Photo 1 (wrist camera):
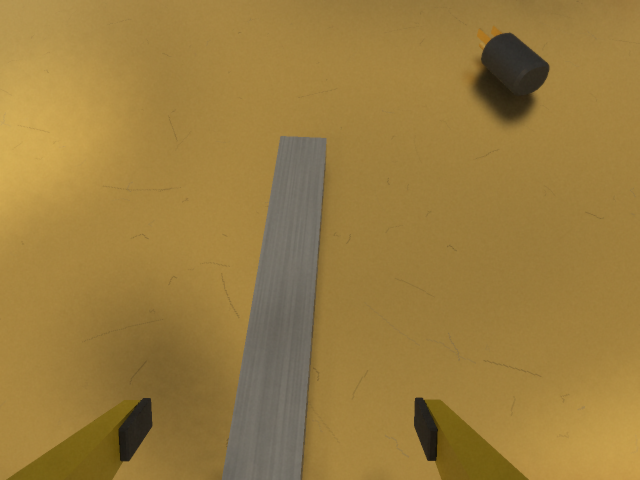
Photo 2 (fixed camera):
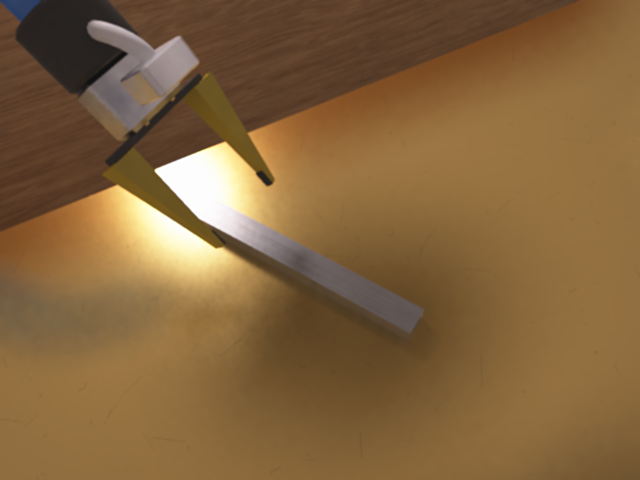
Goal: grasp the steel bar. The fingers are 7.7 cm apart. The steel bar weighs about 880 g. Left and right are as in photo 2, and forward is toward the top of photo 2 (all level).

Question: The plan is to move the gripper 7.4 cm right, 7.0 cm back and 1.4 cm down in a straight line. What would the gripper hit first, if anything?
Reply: Nothing
